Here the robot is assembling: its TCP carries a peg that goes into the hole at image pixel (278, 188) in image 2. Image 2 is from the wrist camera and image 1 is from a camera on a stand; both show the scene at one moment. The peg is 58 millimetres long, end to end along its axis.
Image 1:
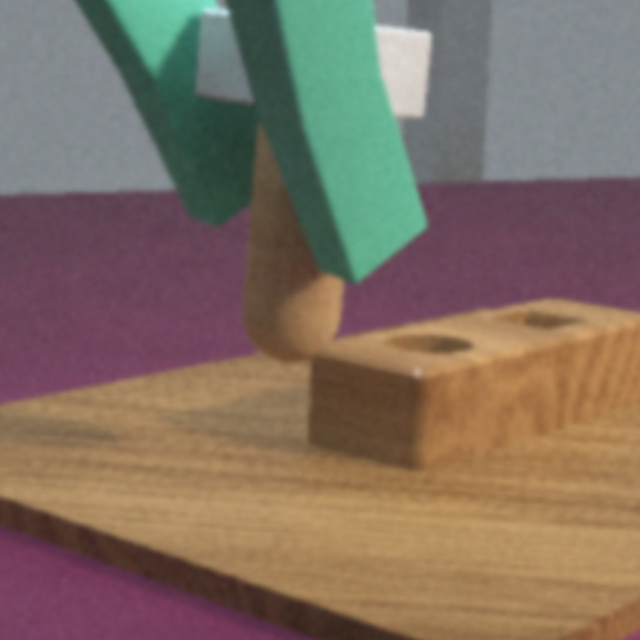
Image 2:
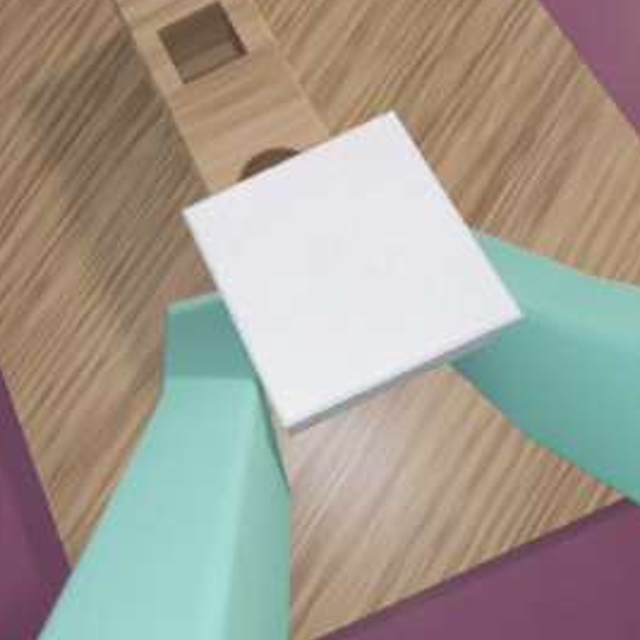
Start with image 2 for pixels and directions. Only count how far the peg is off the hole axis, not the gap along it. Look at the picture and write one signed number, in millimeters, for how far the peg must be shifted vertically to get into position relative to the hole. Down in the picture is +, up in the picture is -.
-33 mm

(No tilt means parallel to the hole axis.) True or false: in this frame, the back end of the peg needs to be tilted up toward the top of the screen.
False

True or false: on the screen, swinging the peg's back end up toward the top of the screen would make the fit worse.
True

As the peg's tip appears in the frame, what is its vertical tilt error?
Tip tilted down

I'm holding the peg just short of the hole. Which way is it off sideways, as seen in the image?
Right.

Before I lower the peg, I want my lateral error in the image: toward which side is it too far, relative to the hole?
The right.

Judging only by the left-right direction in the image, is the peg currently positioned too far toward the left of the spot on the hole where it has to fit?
No
